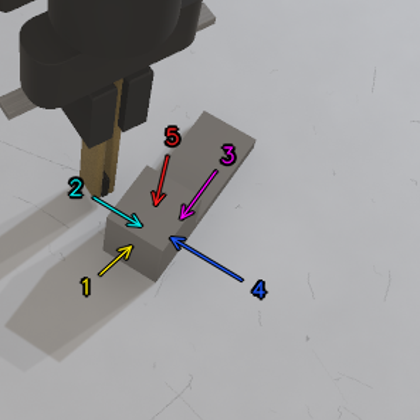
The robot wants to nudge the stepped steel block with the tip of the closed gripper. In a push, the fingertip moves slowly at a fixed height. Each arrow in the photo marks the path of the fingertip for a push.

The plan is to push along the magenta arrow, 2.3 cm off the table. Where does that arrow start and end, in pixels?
From [215, 171] to [181, 218]

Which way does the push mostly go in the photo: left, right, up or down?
down

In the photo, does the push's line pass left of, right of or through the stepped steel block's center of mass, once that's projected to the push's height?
Right of it

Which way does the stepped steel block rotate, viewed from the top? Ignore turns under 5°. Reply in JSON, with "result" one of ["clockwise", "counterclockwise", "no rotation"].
{"result": "clockwise"}
